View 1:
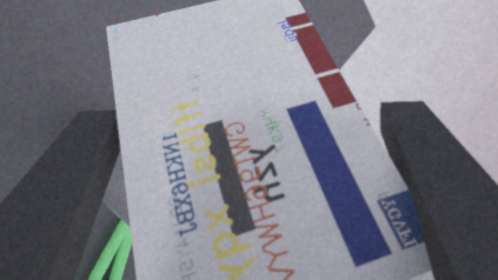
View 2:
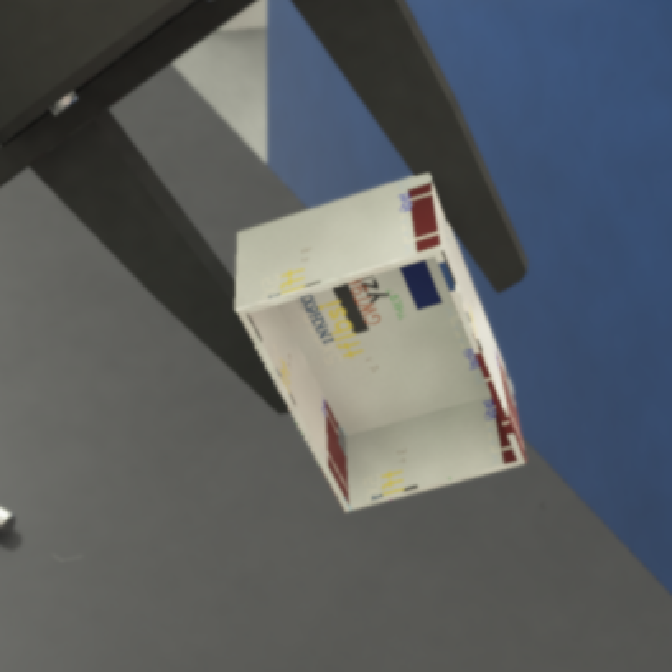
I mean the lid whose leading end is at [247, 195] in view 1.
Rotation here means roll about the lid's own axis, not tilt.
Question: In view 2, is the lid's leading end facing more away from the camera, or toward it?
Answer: toward

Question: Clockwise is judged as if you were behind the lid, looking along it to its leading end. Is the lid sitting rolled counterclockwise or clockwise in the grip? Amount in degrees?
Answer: 16.7 degrees counterclockwise
